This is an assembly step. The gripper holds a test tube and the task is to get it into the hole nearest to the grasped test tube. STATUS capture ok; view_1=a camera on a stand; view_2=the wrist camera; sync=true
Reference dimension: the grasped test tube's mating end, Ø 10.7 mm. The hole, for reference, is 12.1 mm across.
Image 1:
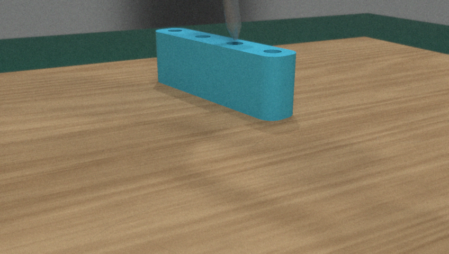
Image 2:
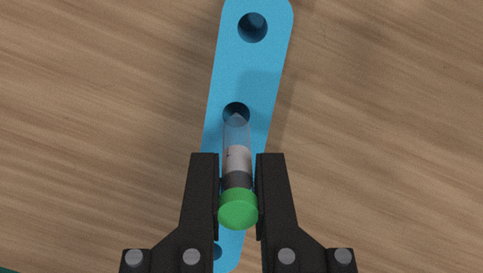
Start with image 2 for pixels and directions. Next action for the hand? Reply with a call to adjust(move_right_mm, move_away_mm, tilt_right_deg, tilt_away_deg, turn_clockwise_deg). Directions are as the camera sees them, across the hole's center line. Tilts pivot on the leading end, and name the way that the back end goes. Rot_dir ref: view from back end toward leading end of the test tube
adjust(0.1, 0.7, -1, -10, 0)
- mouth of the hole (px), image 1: (234, 43)
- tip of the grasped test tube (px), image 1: (235, 39)
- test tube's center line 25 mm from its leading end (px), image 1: (230, 4)
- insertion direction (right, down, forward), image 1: [0.00, 0.94, 0.35]
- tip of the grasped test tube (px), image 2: (235, 115)
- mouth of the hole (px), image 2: (236, 114)
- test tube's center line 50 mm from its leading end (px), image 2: (237, 195)
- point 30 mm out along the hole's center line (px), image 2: (235, 144)
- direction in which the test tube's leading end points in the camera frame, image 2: [-0.02, -0.56, 0.83]
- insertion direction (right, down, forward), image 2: [-0.01, -0.40, 0.92]
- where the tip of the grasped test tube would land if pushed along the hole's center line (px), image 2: (235, 113)
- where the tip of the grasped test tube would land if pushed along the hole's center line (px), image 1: (235, 43)
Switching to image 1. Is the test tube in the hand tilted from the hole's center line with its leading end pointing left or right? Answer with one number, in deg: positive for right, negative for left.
9
